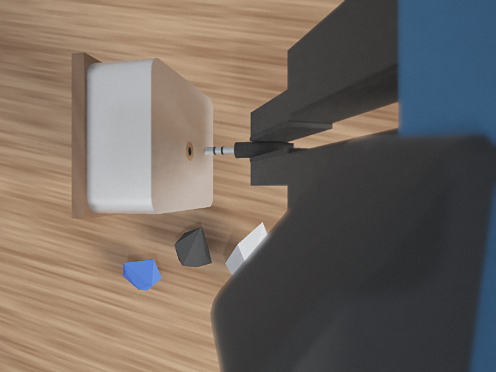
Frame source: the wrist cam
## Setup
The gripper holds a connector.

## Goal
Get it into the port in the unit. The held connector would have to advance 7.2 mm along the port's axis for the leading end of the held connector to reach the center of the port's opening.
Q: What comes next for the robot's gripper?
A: It's lined up and straight, so push it straight in.
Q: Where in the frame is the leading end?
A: (205, 151)
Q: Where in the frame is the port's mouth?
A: (189, 151)
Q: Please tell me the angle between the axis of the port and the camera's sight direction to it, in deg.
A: 68.5
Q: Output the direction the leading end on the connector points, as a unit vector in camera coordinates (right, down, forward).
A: [-0.97, 0.00, 0.23]
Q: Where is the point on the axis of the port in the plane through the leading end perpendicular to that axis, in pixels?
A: (205, 151)
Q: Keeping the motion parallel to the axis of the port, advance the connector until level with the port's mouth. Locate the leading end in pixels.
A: (189, 151)
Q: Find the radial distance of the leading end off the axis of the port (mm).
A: 0
